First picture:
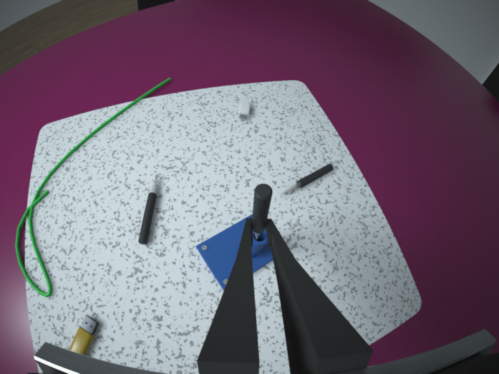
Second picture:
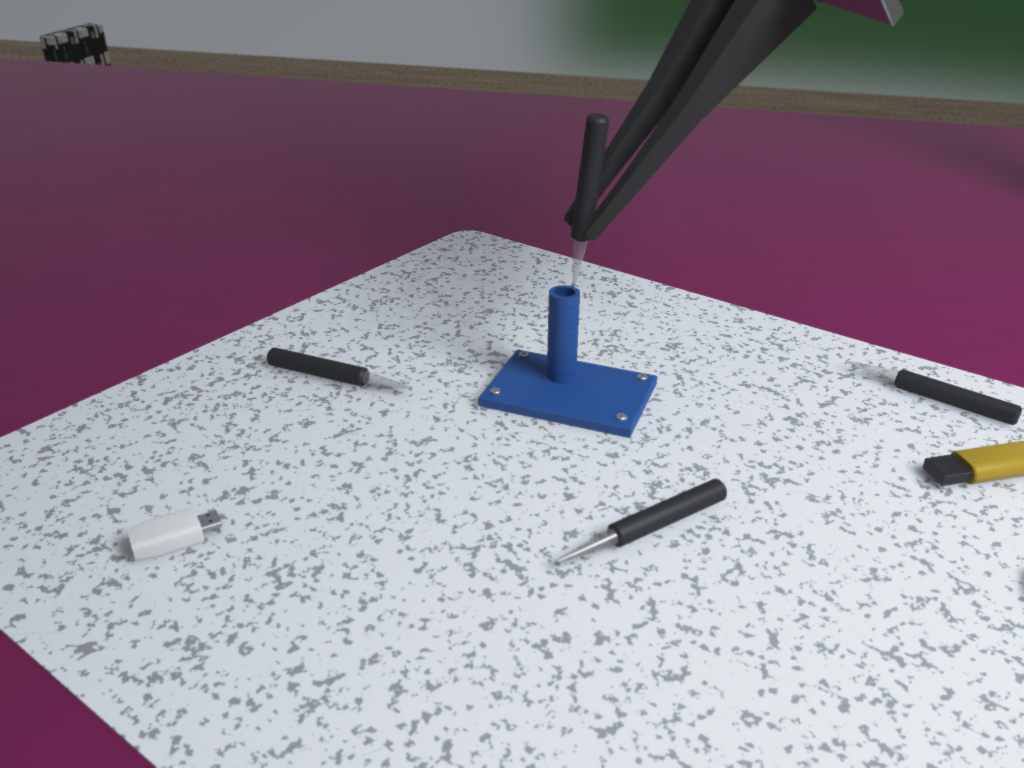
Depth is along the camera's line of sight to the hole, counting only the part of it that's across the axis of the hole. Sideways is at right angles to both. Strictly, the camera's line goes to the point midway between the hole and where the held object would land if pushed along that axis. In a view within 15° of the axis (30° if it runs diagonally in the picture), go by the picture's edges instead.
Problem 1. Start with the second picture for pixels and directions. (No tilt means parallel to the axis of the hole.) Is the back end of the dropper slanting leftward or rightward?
It slants rightward.

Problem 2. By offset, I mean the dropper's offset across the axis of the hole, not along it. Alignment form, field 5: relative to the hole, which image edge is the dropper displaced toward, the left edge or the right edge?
Right edge

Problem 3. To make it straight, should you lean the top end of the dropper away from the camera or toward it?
away

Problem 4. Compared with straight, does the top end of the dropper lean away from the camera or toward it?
toward
